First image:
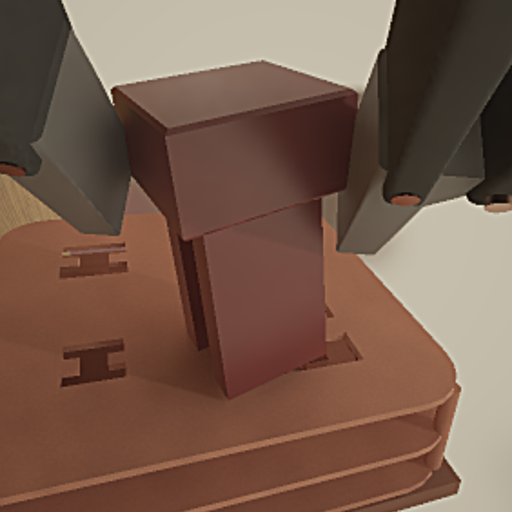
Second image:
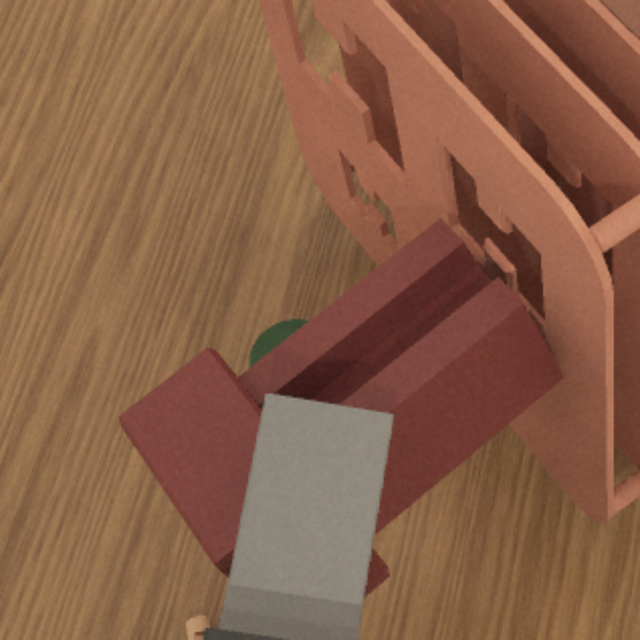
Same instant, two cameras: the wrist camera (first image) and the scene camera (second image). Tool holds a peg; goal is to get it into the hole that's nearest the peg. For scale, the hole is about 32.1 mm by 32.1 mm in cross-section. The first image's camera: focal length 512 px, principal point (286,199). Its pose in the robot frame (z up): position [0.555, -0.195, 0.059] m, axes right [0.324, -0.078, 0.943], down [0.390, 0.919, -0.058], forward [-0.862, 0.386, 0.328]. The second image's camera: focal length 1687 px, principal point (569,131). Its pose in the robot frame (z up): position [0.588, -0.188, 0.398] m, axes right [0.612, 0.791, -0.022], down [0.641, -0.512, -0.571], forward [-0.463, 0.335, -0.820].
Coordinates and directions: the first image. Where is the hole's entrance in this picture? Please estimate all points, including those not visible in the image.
(289,331)
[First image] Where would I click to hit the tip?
(254,343)
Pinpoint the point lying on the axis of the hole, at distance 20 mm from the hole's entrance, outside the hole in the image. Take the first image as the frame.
(294,275)
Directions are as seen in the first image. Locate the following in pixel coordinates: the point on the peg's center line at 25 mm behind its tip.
(246,270)
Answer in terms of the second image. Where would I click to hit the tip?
(502,298)
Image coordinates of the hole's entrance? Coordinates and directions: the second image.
(492,239)
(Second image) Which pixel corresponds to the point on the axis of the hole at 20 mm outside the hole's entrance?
(410,293)
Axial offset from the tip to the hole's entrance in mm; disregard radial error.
2.6 mm
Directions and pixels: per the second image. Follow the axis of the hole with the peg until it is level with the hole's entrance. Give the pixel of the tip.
(512,291)
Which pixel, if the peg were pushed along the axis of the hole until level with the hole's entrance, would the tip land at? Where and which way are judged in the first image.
(254,350)
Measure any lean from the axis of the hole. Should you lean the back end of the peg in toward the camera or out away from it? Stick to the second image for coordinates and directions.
toward
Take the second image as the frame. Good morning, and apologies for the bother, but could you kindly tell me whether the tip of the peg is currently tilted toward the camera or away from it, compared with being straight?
Toward
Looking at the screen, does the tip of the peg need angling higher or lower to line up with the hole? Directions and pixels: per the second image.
Lower
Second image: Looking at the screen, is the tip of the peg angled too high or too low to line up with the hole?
Too high
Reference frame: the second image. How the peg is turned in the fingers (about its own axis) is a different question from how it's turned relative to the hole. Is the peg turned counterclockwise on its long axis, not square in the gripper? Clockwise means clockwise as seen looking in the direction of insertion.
yes
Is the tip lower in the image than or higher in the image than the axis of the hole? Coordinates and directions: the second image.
lower
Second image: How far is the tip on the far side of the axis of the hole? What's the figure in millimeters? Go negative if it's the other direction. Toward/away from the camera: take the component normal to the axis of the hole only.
+8.7
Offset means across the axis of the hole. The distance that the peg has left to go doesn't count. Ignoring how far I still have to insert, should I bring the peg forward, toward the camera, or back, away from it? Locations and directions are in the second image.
I should bring it forward.
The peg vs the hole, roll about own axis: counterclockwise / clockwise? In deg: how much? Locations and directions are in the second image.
11° counterclockwise
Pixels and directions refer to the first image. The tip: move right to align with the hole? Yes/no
yes
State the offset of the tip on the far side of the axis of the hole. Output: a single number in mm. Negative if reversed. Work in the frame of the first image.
-10.0
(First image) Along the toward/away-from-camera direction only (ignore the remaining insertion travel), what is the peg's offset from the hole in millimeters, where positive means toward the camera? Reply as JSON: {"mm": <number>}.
{"mm": 10.0}
